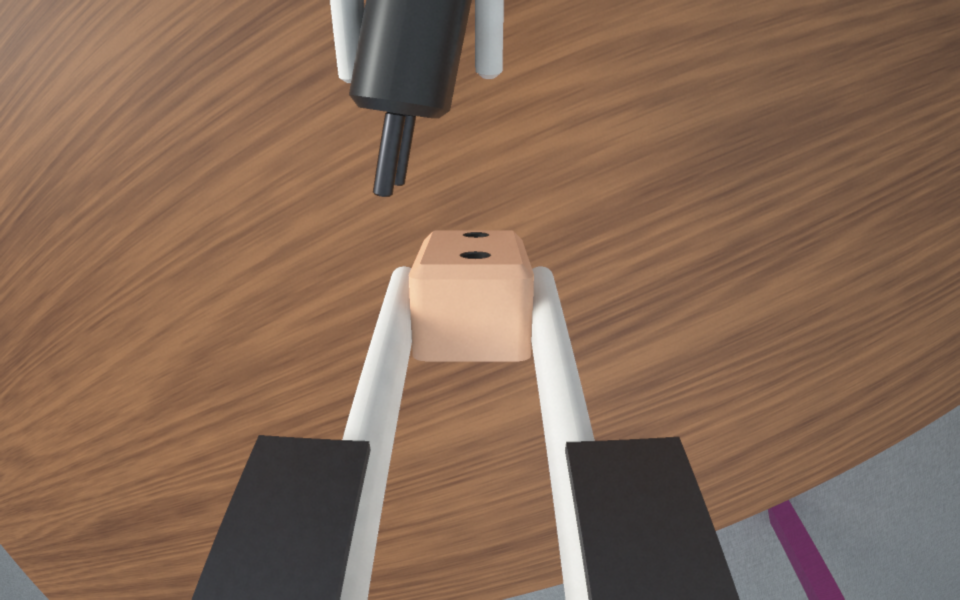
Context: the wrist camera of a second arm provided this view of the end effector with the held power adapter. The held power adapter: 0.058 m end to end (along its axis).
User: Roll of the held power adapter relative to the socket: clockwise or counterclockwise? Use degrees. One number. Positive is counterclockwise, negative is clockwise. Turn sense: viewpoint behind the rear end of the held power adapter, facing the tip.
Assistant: 0.0

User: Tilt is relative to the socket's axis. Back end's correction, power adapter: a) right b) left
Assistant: b

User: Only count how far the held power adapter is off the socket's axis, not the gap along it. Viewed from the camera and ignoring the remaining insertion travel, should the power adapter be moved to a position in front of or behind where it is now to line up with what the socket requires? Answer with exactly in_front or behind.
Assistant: in_front

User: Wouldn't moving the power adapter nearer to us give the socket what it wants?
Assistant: Yes

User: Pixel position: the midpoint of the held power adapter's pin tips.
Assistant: [389, 189]

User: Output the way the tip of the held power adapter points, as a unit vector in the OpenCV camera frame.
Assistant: [-0.19, 0.93, 0.32]

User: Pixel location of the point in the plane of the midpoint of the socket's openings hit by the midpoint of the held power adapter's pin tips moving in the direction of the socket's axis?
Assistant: [391, 236]

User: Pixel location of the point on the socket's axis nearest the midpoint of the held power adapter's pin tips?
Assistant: [475, 193]
